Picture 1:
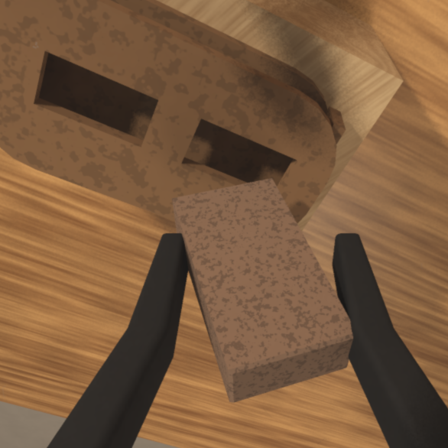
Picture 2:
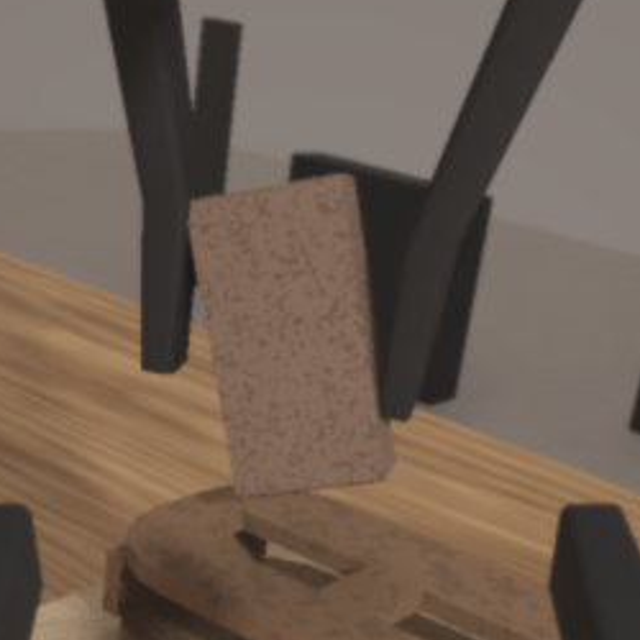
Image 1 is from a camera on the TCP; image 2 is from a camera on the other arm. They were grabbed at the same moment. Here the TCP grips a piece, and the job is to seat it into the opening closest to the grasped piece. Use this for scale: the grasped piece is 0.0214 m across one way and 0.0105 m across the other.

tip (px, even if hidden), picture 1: (223, 205)
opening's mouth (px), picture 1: (239, 161)
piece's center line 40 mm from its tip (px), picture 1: (290, 363)
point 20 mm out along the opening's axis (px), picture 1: (235, 215)
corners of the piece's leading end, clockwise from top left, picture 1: (174, 198), (268, 179), (267, 211), (178, 230)
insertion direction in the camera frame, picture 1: [0.00, -0.63, 0.78]
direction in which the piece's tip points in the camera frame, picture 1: [-0.32, -0.69, 0.65]
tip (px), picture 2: (318, 483)
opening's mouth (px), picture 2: (279, 548)
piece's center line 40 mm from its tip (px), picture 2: (271, 197)
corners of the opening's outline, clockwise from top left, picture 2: (191, 531), (245, 511), (368, 566), (317, 590)
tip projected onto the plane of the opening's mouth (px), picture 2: (309, 538)
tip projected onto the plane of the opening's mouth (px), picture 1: (225, 183)
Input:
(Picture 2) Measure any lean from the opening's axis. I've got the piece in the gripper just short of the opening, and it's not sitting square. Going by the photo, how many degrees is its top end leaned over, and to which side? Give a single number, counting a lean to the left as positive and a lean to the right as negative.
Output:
17°
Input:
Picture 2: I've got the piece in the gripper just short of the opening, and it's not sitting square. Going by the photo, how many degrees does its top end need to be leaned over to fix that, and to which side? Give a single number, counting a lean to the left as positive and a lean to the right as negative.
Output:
-17°
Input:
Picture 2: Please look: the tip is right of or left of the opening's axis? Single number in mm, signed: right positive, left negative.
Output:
4.1
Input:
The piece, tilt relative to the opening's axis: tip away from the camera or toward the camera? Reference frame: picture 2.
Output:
toward
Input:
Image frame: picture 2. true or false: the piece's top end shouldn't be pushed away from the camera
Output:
true
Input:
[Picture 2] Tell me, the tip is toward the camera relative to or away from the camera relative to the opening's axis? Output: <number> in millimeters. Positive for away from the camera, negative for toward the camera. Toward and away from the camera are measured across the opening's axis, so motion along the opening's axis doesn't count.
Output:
5.0
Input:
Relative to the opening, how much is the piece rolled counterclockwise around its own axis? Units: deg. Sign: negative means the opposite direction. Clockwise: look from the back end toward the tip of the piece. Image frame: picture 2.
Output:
26
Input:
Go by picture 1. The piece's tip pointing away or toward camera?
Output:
toward
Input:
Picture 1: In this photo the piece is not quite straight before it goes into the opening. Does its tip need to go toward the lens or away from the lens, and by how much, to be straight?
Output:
Away from the lens, 6°
